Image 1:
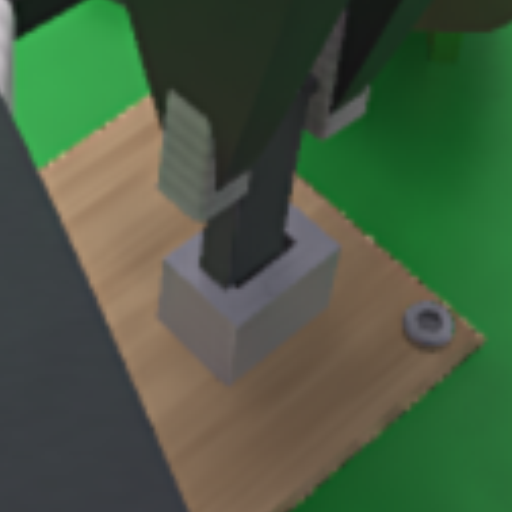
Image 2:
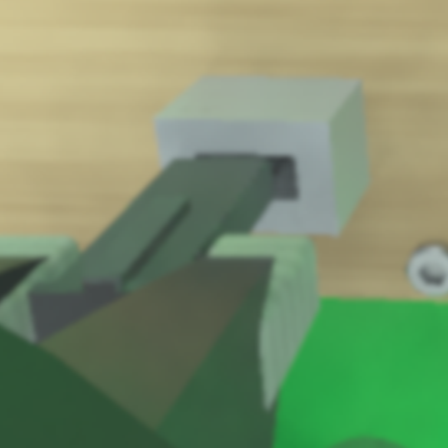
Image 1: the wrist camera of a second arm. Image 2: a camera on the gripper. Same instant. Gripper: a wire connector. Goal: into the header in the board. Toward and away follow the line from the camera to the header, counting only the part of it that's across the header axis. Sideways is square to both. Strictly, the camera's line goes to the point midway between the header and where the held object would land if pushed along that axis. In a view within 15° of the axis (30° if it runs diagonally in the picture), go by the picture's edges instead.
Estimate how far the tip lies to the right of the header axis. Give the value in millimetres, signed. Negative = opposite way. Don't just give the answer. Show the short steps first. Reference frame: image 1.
Tip at (239, 259), header at (252, 252)
Gap along the axis ≈ 0.5 mm
Pushed straight in, it lands at (239, 261)
Its miss has a component of 11.6 px to the left
Scale that way ≈ 7.99 px/mm
Offset = 11.6 / 7.99 = 1.5 mm
Answer: -1.5
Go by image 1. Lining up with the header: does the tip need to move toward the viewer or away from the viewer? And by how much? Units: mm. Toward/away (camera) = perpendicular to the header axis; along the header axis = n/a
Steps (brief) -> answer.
Image 1: tip at (239, 259), header at (252, 252)
Image 2: tip at (224, 178), header at (247, 177)
Let g be the gap along the axis, d the offset away from image 1's camera, and s the offset to the right in image 1
s ≈ -1.4 mm
In image 1 it looks -1.1 mm out along the axis: 0.59 g + 0.8 d = -1.1
In image 2 it looks 1.5 mm out along the axis: 0.54 g - 0.83 d + 0.16 s = 1.5
Solving: g = 0.5 mm, d = -1.7 mm
Answer: Away, 1.7 mm
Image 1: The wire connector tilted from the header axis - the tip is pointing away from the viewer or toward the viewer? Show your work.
Tip at (239, 259)
10 mm back along its center line: (249, 204)
If it were straight, that would be at (247, 209)
The difference has a component of 5.6 px away from the viewer
At about 6.63 px/mm, that's 5.6 / 6.63 = 0.8 mm
Its back end leans asin(0.8 / 10) = 5° that way, so its tip points toward the viewer
Answer: Toward
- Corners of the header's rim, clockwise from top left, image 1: (206, 261), (267, 215), (298, 243), (237, 290)
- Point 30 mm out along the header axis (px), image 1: (277, 97)
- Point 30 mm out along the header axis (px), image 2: (113, 334)
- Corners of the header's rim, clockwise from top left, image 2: (193, 152), (295, 154), (300, 201), (200, 198)
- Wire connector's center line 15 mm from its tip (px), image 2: (173, 240)
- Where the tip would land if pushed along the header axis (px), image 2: (226, 175)
